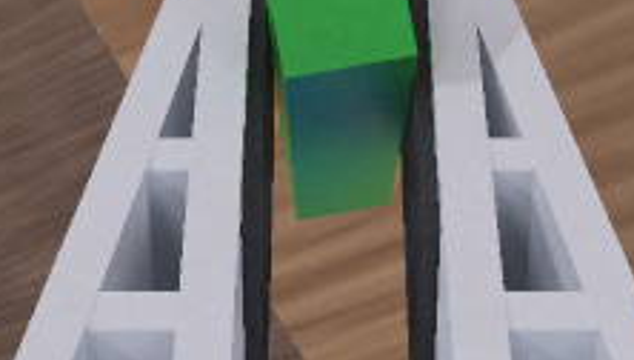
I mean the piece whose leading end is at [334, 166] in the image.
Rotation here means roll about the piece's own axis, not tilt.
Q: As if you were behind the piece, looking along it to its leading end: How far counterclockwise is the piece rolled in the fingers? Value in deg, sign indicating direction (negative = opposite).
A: +10
